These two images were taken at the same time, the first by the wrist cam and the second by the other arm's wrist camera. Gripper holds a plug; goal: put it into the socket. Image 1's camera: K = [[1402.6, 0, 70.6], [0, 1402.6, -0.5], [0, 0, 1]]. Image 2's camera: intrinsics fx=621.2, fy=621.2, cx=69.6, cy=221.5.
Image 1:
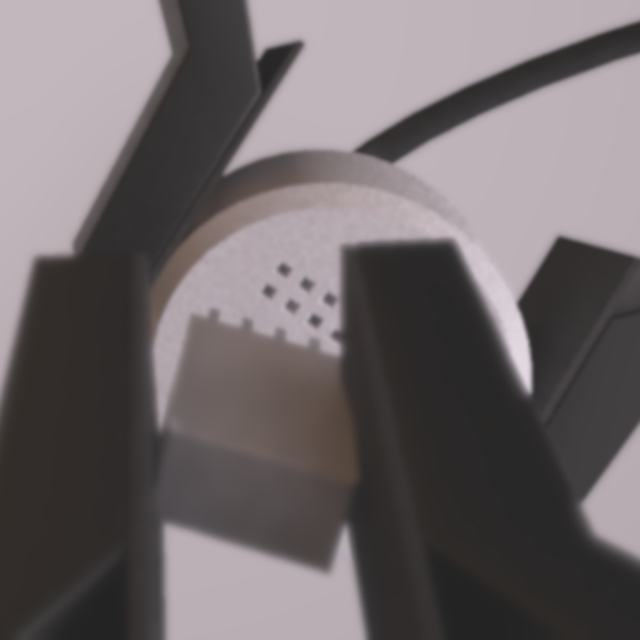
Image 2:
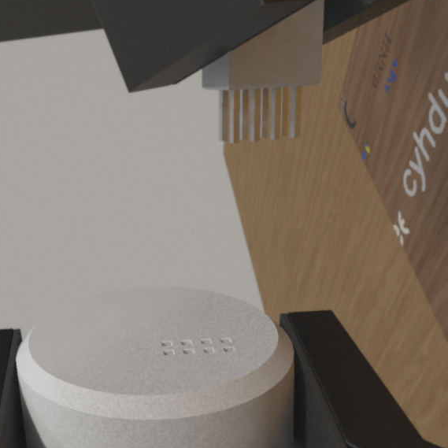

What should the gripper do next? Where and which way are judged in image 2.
Twist the plug 18° clockwise, as seen from its tail end. Shift the plug 7.9 mm left and 0.8 mm away from the camera. Then guide it straight in.

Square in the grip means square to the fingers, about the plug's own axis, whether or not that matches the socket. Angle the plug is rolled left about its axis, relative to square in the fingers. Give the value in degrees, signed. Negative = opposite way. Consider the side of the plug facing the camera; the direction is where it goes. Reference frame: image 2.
18
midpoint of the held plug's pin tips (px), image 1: (259, 343)
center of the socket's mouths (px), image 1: (309, 303)
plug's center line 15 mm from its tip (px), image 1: (253, 428)
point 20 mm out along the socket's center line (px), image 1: (324, 388)
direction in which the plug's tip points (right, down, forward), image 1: [0.16, -0.12, 0.98]
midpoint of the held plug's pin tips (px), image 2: (259, 139)
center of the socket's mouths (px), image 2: (197, 346)
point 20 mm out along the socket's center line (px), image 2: (191, 194)
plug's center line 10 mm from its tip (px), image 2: (260, 48)
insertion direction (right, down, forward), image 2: [0.09, 0.96, 0.25]
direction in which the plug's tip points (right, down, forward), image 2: [0.05, 0.97, 0.23]
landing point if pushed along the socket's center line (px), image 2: (261, 350)
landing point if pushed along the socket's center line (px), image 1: (253, 240)

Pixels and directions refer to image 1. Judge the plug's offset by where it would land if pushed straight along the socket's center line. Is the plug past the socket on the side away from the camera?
No

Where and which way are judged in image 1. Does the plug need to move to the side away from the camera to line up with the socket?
Yes

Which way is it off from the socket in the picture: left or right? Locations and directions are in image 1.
Left
